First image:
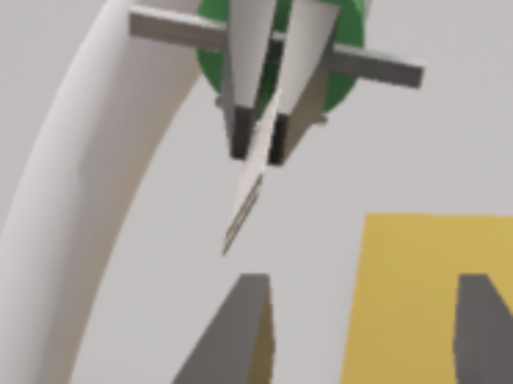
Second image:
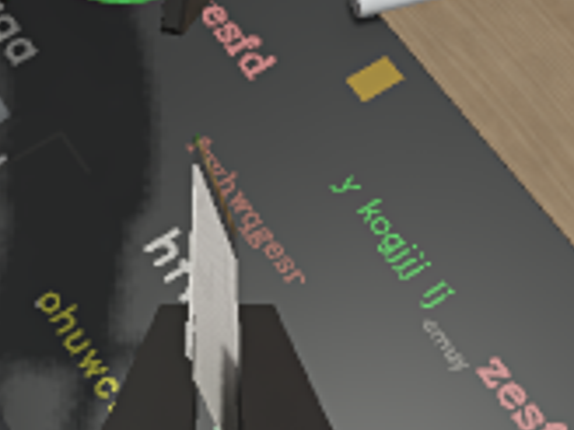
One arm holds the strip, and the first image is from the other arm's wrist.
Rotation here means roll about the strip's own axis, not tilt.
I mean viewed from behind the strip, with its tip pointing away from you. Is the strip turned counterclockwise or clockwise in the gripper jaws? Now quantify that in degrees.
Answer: counterclockwise, 20°

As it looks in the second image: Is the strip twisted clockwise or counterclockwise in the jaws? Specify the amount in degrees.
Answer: counterclockwise, 20°

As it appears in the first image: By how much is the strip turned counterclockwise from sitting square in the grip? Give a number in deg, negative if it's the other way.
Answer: -20

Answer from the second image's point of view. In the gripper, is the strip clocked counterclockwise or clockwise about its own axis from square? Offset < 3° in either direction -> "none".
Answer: counterclockwise
